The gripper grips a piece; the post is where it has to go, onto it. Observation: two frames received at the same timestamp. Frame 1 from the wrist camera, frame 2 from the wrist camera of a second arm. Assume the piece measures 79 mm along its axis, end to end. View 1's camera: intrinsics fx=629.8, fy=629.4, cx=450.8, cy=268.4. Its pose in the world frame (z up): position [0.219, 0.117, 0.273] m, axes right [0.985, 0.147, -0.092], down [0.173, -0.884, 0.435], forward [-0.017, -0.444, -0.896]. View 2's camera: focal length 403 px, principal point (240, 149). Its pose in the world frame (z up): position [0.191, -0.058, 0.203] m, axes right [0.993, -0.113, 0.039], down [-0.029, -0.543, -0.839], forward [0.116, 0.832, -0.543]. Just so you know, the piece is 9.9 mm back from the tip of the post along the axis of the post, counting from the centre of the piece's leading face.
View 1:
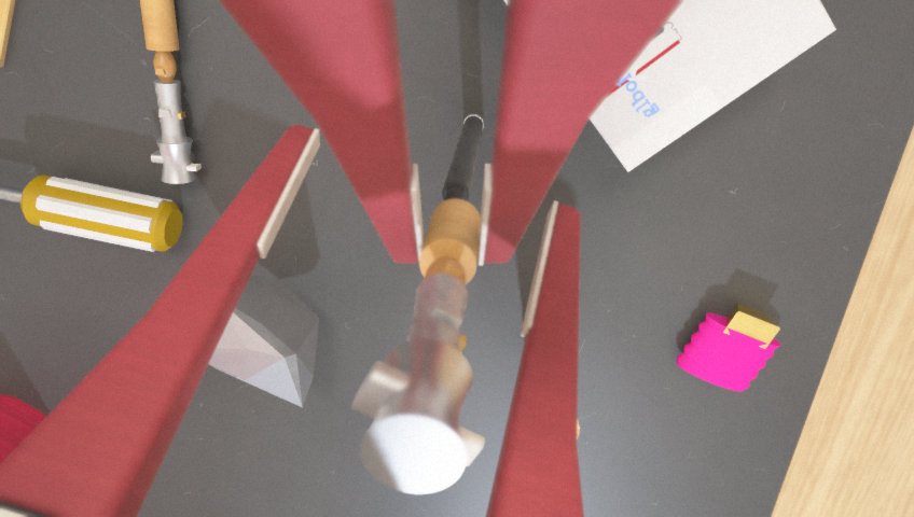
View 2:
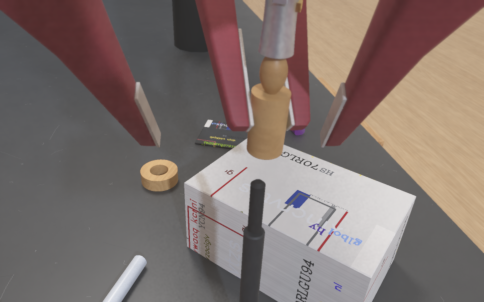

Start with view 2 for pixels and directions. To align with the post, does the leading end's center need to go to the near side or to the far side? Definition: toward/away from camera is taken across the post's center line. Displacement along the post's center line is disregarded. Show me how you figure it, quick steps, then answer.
View 2: leading end at (264, 149), post at (258, 181)
View 1: leading end at (455, 221), post at (447, 223)
Let g be the gap along the axis, d the offset away from view 2's camera, and s the offset to the right in view 2
s ≈ 1.2 mm
In view 2 it looks 11.1 mm out along the axis: 0.8 g + 0.6 d = 11.1
In view 1 it looks -1.0 mm out along the axis: 0.38 g - 0.92 d + 0.1 s = -1.0
Solving: g = 9.9 mm, d = 5.3 mm
=> near side
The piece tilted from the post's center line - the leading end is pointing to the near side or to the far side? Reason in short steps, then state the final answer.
Leading end at (264, 149)
30 mm back along its center line: (273, 69)
If it were straight, that would be at (271, 67)
The difference has a component of 1.7 px to the near side
At about 1.21 px/mm, that's 1.7 / 1.21 = 1.4 mm
Its rear end leans asin(1.4 / 30) = 3° that way, so its leading end points to the far side
=> far side
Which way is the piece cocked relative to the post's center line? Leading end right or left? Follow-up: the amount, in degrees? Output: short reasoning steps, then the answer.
Leading end at (264, 149)
30 mm back along its center line: (273, 69)
If it were straight, that would be at (271, 67)
The difference has a component of 2.6 px right
At about 3.29 px/mm, that's 2.6 / 3.29 = 0.8 mm
Its rear end leans asin(0.8 / 30) = 2° that way, so its leading end points left
=> 2° left
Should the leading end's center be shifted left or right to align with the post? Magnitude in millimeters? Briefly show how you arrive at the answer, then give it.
Leading end at (264, 149), post at (258, 181)
Gap along the axis ≈ 9.9 mm
Pushed straight on, it lands at (262, 172)
Its miss has a component of 3.5 px right
Scale that way ≈ 2.82 px/mm
Offset = 3.5 / 2.82 = 1.2 mm
=> 1.2 mm left
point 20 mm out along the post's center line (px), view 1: (439, 254)
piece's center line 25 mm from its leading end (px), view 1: (446, 270)
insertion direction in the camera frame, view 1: [0.09, -0.43, 0.90]
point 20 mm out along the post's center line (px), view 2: (262, 132)
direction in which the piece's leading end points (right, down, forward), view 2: [-0.06, 0.81, 0.58]
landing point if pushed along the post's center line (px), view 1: (459, 207)
